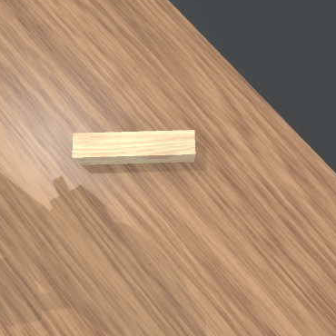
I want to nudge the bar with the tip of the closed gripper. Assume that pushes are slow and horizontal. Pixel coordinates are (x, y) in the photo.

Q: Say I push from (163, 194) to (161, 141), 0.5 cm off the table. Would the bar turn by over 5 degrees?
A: Yes.
